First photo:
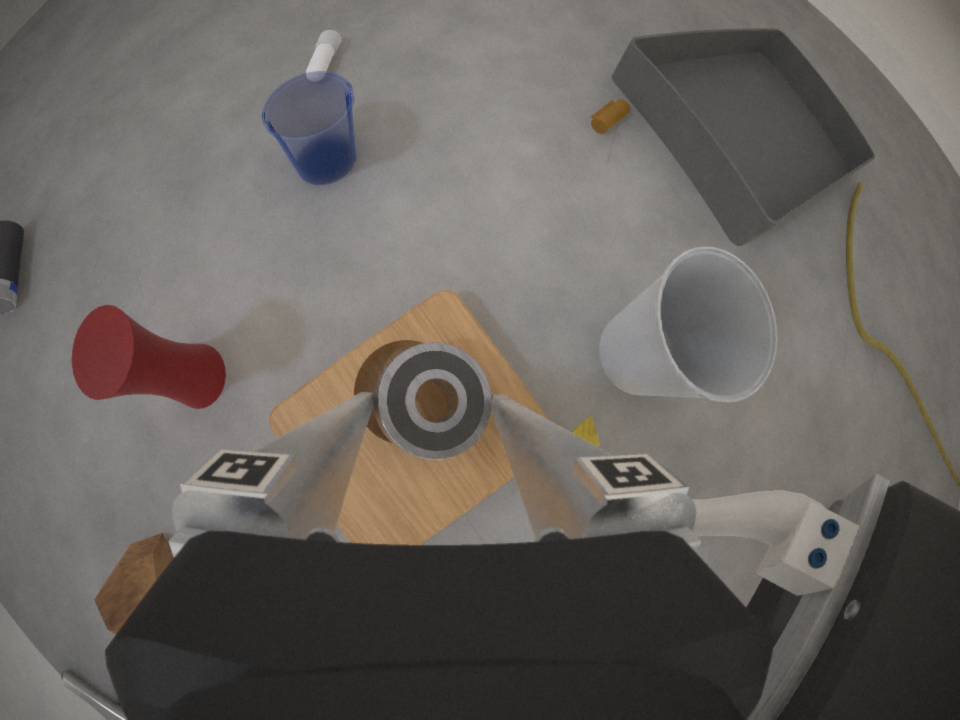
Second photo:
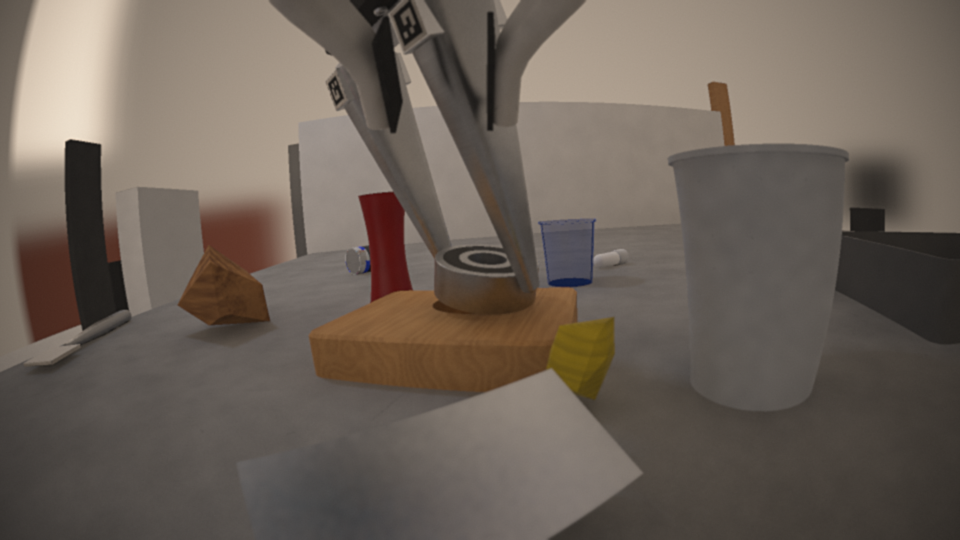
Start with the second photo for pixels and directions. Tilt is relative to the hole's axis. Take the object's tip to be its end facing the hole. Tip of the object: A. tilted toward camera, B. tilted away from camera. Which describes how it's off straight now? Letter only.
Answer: B

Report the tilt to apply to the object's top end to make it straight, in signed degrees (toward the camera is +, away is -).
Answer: -11°

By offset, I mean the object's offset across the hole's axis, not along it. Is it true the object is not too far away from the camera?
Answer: Yes

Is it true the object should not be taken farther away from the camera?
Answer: No

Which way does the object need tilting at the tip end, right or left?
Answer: Right

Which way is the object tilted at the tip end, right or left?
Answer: Left

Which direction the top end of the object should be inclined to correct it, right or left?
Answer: It should be inclined to the left.

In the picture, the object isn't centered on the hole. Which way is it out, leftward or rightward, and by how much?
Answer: Rightward, 2.3 mm
